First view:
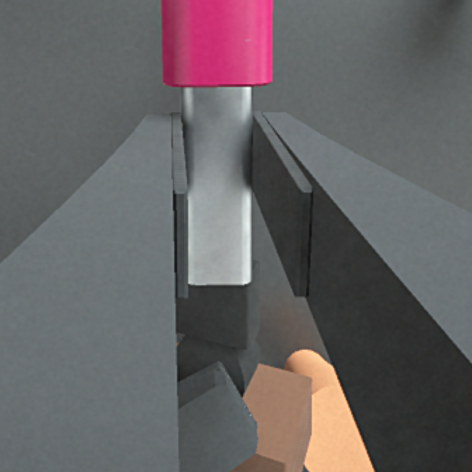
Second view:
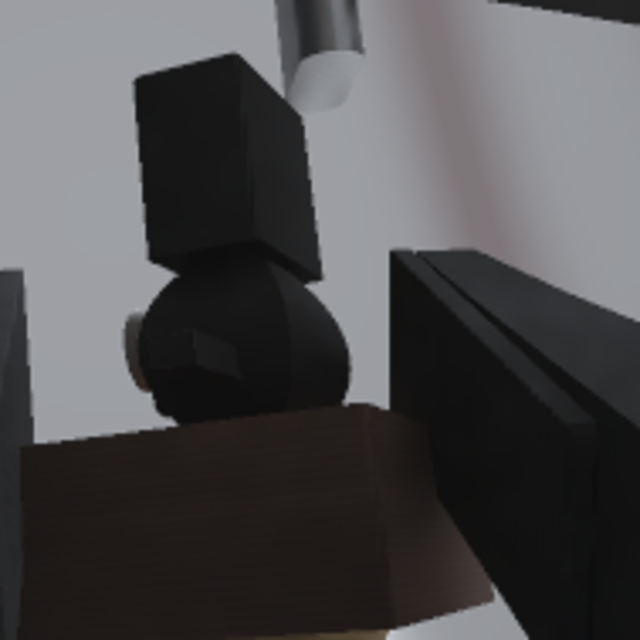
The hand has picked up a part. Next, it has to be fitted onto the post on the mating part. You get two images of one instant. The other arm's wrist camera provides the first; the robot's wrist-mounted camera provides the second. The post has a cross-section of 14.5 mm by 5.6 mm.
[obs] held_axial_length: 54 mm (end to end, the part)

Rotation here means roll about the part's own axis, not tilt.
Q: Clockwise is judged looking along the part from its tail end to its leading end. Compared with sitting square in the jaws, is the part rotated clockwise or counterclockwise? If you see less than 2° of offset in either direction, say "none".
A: Counterclockwise
